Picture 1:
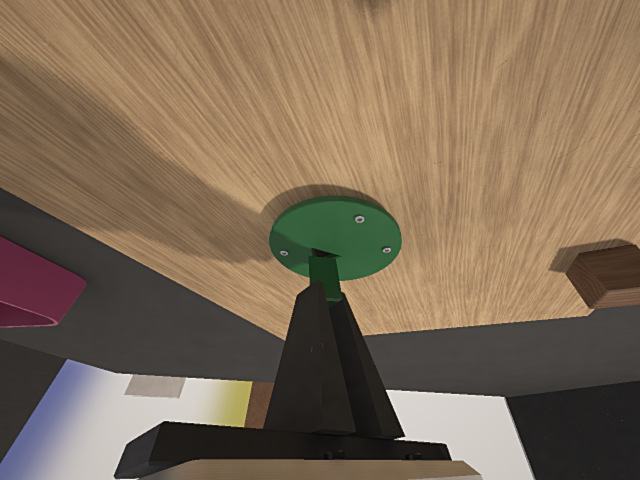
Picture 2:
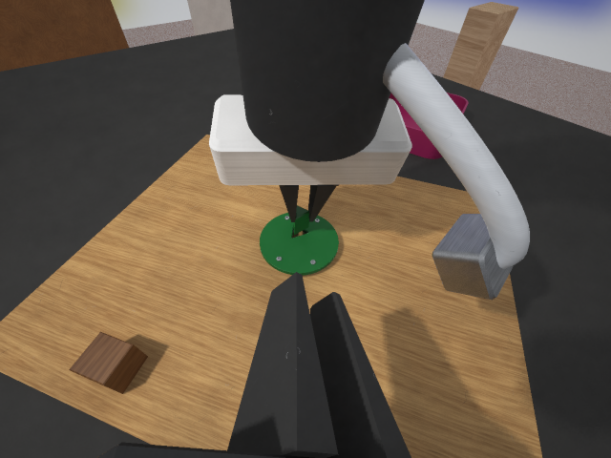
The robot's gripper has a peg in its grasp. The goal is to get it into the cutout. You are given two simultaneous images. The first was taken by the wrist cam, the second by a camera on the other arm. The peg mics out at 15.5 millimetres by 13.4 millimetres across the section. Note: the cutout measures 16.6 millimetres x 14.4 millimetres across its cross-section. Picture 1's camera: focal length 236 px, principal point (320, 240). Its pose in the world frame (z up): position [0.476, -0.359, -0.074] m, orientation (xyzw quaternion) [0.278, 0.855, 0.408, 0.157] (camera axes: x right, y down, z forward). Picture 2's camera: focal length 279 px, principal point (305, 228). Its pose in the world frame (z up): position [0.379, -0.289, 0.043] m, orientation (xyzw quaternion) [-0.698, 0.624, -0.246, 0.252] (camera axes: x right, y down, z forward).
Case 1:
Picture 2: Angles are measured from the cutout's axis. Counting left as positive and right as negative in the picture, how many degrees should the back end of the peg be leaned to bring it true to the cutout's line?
2°

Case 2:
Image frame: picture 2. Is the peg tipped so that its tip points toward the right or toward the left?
Its tip points toward the left.

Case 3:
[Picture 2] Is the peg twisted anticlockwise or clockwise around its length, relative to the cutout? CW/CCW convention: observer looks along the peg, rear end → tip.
anticlockwise

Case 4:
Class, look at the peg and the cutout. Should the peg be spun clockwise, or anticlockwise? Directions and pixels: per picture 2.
clockwise

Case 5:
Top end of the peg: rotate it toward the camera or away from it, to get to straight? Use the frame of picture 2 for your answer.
Away

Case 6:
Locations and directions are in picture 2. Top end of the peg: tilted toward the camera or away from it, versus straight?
Toward

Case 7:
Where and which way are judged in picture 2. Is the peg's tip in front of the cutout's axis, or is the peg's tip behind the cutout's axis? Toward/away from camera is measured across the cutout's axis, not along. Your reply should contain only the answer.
behind

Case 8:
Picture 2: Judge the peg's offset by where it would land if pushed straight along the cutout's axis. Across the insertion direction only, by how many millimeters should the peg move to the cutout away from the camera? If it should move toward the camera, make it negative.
-2 mm

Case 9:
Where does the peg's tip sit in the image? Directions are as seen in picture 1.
(320, 261)

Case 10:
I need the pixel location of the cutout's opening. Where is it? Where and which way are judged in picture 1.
(322, 257)

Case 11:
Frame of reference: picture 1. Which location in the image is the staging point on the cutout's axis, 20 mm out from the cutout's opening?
(321, 289)

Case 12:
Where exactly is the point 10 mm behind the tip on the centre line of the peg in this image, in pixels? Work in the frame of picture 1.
(321, 275)

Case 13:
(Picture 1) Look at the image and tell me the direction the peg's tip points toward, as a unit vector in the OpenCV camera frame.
[-0.07, -0.67, 0.74]

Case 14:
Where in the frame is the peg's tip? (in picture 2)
(298, 228)

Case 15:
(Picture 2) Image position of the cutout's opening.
(298, 231)

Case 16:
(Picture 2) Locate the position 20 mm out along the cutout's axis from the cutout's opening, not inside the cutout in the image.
(298, 215)

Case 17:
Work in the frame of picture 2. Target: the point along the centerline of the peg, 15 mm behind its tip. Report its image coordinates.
(299, 219)

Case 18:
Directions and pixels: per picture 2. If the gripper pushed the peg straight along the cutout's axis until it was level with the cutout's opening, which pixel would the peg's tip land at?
(298, 229)

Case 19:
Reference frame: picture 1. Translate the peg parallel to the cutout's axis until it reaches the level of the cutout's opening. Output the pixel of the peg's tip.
(320, 257)
